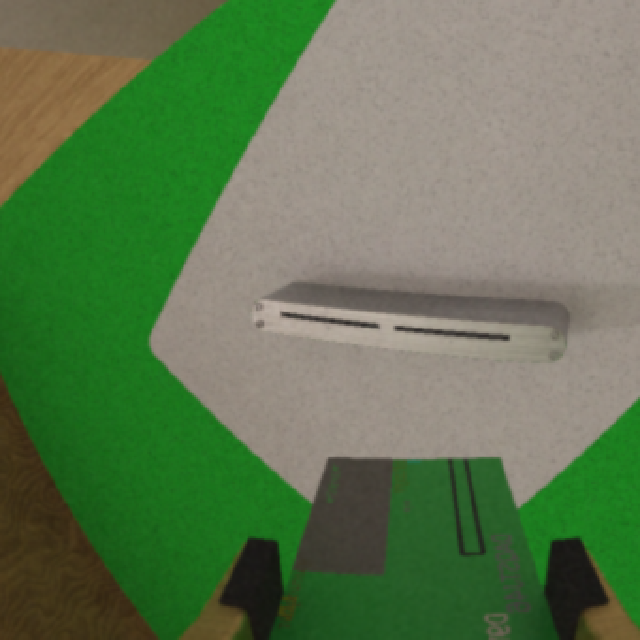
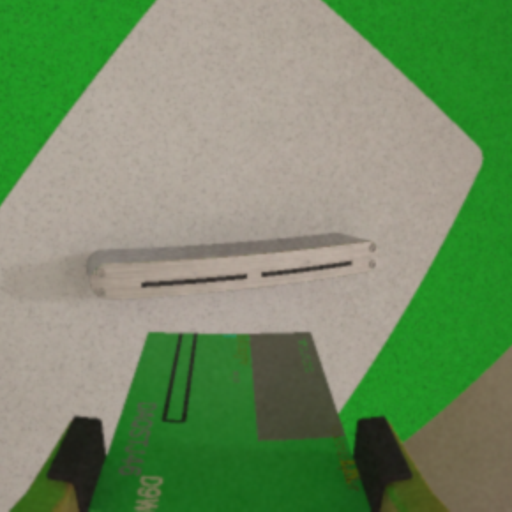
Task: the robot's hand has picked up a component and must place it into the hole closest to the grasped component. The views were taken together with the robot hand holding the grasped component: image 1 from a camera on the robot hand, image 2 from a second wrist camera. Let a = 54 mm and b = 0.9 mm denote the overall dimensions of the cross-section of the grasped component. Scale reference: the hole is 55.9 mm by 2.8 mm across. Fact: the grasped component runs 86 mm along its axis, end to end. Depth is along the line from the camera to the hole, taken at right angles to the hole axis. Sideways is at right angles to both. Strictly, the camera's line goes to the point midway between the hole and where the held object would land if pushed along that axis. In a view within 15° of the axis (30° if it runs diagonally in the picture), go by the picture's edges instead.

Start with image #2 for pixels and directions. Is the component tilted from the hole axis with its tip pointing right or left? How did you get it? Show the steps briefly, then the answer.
Tip at (229, 334)
50 mm back along its center line: (229, 420)
If it were straight, that would be at (292, 395)
The difference has a component of 59.8 px left
At about 3.85 px/mm, that's 59.8 / 3.85 = 15.5 mm
Its rear end leans asin(15.5 / 50) = 18° that way, so its tip points right
Answer: Right
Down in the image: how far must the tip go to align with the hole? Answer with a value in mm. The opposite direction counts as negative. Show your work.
Tip at (229, 334), hole at (195, 281)
Gap along the axis ≈ 97.2 mm
Pushed straight in, it lands at (168, 271)
Its miss has a component of 11.5 px up in the image
Scale that way ≈ 1.88 px/mm
Offset = 11.5 / 1.88 = 6.1 mm
Answer: 6.1
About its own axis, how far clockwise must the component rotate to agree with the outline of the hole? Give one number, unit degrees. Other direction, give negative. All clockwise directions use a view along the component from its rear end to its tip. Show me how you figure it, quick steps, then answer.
Across its tip, its midline runs from (152, 332) to (306, 332)
Matched to the hole, that would run from (152, 332) to (306, 332)
So it's rolled about 0°
Answer: 0
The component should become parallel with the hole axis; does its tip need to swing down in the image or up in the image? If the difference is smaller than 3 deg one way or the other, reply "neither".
Down
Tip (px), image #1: (414, 459)
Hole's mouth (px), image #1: (450, 333)
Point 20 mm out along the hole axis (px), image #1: (439, 349)
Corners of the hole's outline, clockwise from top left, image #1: (394, 325), (510, 335), (510, 340), (394, 330)
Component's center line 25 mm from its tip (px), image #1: (414, 500)
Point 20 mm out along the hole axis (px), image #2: (206, 291)
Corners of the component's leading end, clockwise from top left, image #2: (152, 331), (306, 331), (306, 333), (152, 333)
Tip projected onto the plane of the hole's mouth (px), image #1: (479, 348)
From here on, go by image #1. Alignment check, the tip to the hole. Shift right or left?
Left
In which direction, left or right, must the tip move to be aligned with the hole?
Left
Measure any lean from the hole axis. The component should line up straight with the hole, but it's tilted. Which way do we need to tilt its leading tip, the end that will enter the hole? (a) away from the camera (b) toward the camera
b
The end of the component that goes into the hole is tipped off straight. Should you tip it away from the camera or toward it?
toward
